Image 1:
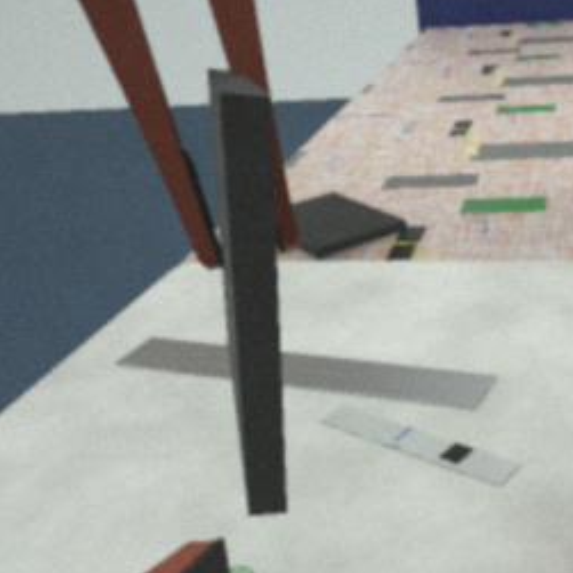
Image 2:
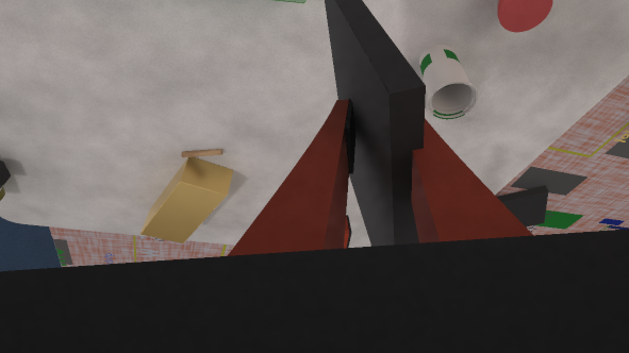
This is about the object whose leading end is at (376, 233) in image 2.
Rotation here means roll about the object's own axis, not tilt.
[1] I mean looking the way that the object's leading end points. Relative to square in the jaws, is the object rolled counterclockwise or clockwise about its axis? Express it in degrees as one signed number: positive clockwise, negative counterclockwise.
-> -15
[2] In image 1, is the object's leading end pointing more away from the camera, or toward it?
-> toward
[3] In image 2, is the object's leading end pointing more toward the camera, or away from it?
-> away
